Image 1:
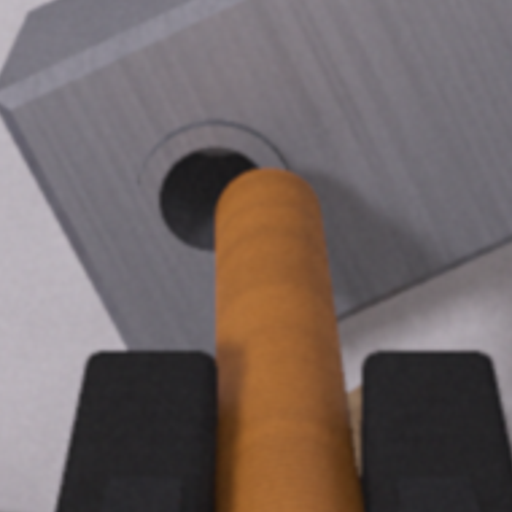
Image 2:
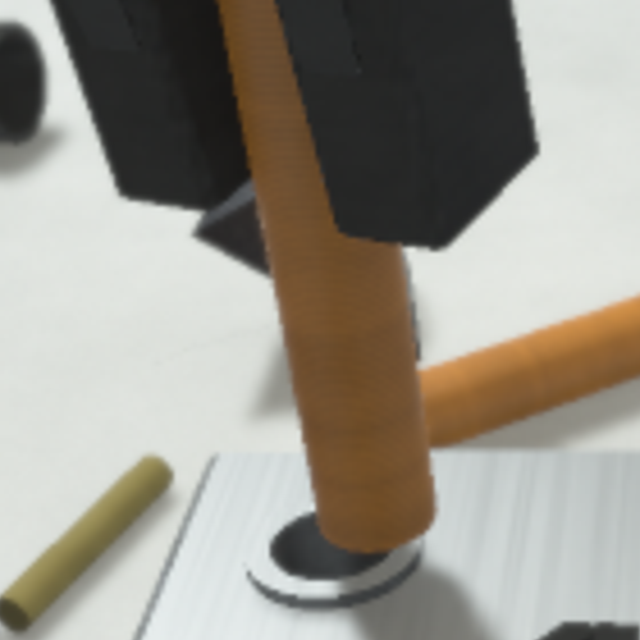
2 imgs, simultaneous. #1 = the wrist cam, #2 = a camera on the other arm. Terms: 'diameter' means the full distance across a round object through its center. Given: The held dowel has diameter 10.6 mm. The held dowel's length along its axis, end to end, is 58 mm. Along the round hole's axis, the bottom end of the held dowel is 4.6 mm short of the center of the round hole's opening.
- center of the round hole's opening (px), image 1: [214, 199]
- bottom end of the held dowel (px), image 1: [268, 216]
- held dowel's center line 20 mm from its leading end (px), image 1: [276, 330]
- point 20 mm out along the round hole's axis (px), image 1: [211, 298]
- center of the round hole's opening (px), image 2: [332, 543]
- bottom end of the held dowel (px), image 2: [378, 515]
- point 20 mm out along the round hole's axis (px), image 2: [302, 349]
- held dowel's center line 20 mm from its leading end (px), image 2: [345, 318]
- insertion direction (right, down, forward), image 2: [0.06, 0.80, 0.59]
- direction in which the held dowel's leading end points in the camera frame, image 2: [0.08, 0.78, 0.62]
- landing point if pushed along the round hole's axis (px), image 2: [383, 557]
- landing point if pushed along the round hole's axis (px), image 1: [267, 196]
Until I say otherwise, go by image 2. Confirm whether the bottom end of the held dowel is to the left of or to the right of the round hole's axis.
right
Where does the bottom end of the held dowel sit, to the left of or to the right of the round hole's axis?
right
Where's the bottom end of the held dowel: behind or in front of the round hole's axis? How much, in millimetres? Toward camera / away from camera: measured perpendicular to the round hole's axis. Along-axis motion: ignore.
3.3 mm in front
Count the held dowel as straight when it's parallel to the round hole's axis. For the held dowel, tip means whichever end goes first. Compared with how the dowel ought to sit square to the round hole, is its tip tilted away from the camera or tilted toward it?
Away from the camera
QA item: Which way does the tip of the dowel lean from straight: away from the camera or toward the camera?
The tip leans 2° away from the camera.
